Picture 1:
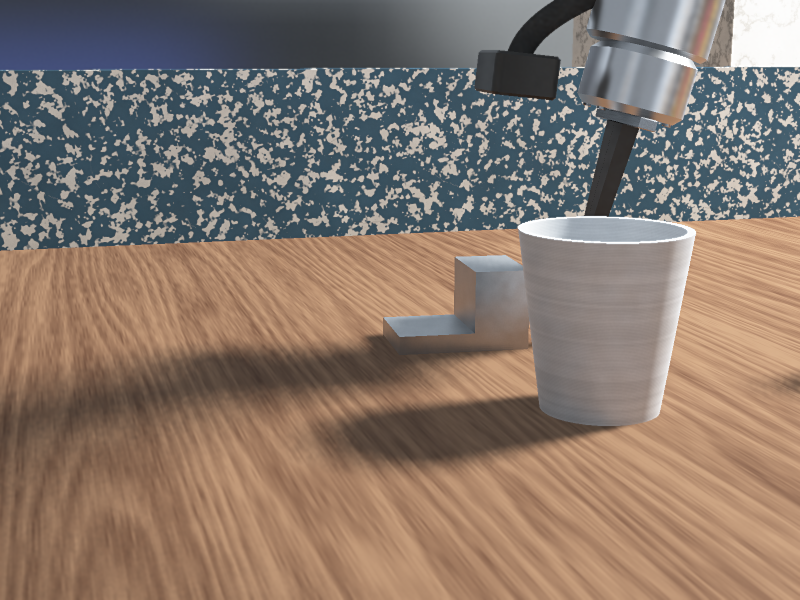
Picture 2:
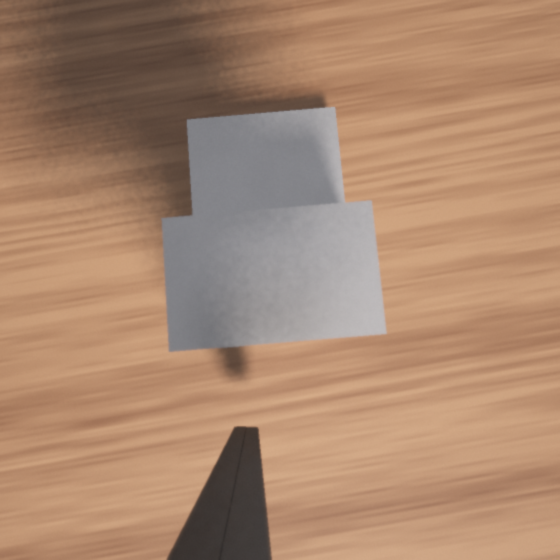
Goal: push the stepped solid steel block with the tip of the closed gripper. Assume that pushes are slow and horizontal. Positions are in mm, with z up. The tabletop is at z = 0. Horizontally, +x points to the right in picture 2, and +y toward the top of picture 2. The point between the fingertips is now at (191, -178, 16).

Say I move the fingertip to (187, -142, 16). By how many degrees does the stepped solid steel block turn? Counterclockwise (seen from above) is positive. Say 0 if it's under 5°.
-12

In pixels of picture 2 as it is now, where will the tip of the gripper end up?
(233, 307)

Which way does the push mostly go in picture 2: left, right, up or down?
up

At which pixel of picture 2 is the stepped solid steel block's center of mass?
(272, 256)
